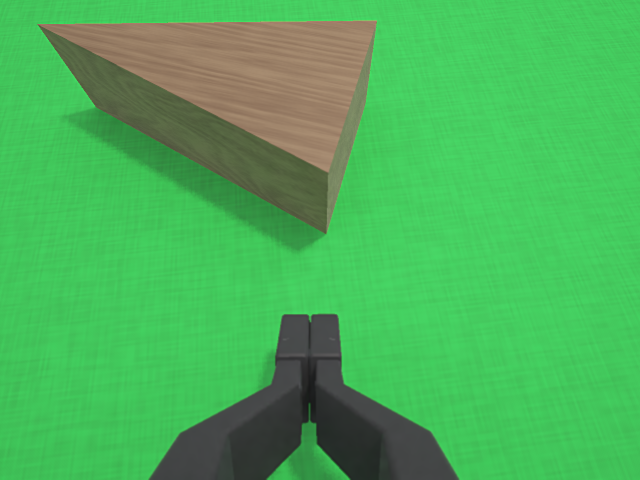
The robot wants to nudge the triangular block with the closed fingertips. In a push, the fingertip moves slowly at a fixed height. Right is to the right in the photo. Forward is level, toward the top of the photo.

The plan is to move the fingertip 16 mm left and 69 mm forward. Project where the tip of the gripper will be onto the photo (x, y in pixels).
[268, 150]

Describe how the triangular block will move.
It slides, and turns counterclockwise by about 20° (seen from above).
